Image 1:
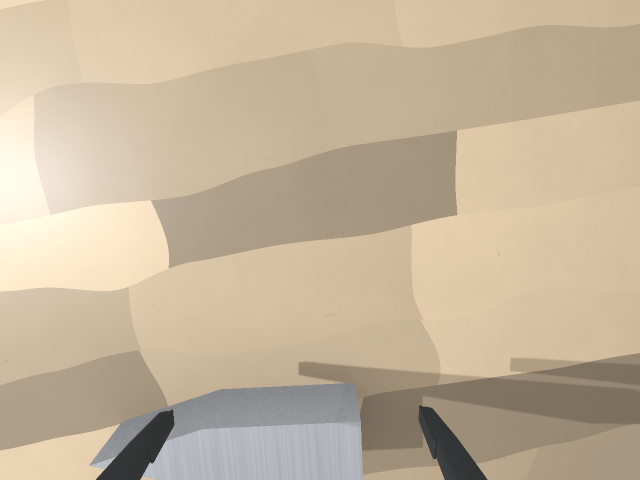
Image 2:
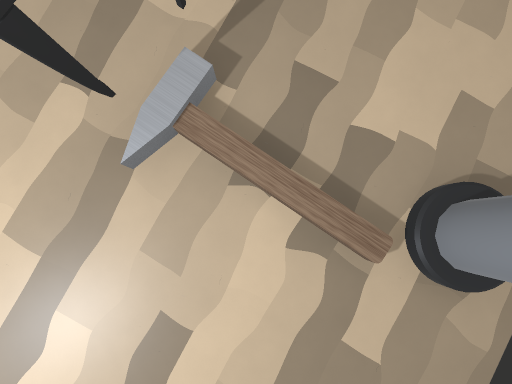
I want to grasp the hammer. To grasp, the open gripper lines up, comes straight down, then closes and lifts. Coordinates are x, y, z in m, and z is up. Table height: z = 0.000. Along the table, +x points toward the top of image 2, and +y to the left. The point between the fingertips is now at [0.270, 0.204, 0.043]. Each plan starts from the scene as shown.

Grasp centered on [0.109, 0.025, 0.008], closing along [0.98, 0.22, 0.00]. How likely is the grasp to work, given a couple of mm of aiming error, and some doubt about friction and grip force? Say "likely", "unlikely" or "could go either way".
unlikely

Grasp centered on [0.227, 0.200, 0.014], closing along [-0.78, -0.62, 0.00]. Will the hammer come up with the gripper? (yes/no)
yes

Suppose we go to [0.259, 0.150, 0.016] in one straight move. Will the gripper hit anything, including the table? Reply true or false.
true

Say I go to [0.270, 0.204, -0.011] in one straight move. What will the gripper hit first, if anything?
The table
